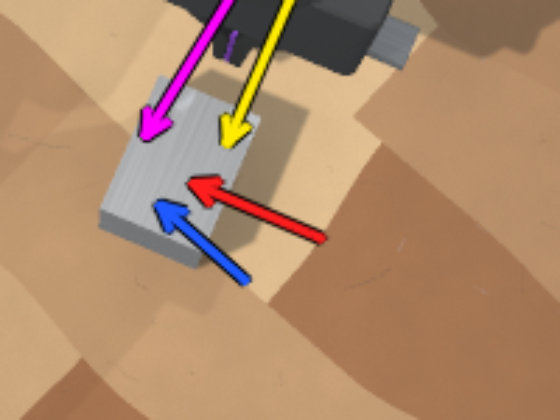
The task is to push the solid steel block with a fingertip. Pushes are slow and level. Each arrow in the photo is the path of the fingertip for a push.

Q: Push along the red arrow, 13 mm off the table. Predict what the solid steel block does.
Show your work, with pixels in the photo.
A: The push goes from (321, 238) to (193, 183).
In the photo, it goes mostly left.
The center of mass is at (177, 174).
The push's line passes through the center of mass.
Pushing left, through the center of mass, slides it with almost no turn.
Answer: It slides along with almost no turn.
